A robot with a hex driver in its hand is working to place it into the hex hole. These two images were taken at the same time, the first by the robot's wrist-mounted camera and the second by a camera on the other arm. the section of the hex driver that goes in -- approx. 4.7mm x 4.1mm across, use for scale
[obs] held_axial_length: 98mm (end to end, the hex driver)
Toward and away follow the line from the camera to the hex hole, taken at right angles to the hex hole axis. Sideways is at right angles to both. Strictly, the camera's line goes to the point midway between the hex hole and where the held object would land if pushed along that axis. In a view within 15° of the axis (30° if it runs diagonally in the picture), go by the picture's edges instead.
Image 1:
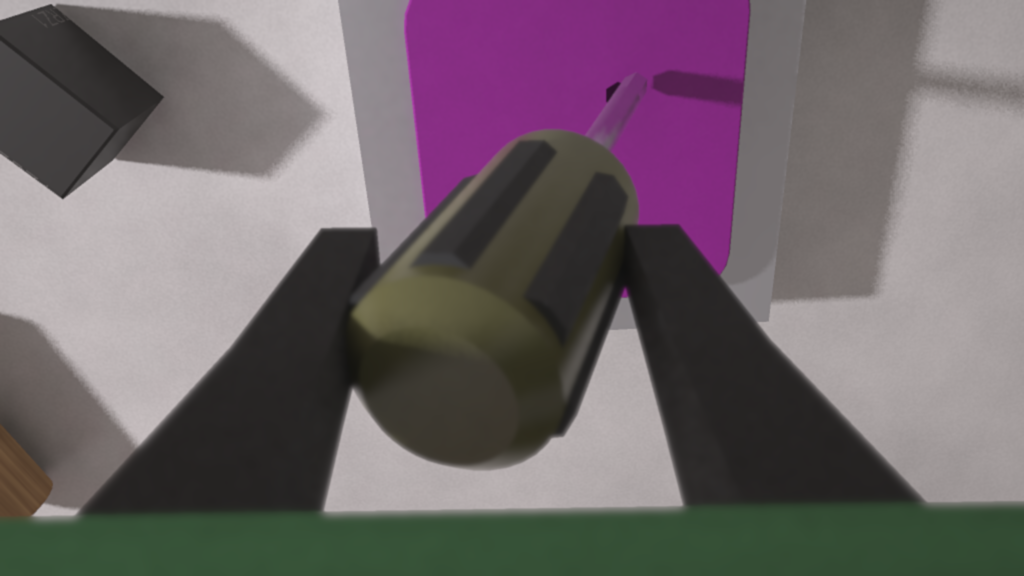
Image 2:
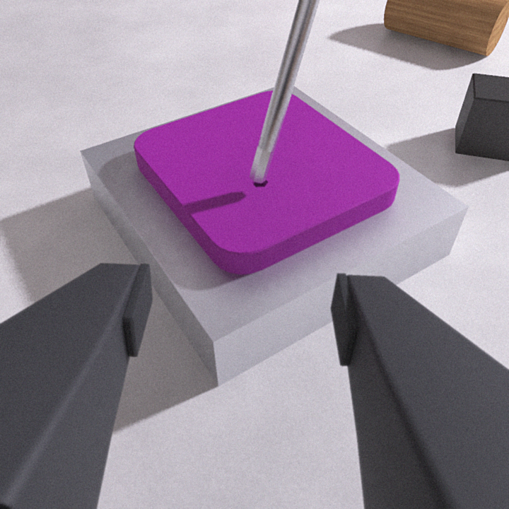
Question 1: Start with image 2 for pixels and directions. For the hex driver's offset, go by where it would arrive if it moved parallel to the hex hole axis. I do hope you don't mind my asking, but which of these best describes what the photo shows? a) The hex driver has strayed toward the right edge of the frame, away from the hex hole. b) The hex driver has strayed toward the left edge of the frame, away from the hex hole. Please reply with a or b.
b
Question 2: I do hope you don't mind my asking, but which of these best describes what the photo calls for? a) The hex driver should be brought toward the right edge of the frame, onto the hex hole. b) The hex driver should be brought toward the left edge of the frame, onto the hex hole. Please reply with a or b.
a
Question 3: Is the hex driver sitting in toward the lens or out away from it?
in
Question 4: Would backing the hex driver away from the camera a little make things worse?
No
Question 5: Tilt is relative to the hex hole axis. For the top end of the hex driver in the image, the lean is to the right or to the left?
right
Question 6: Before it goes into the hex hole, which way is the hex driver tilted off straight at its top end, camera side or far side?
Far side
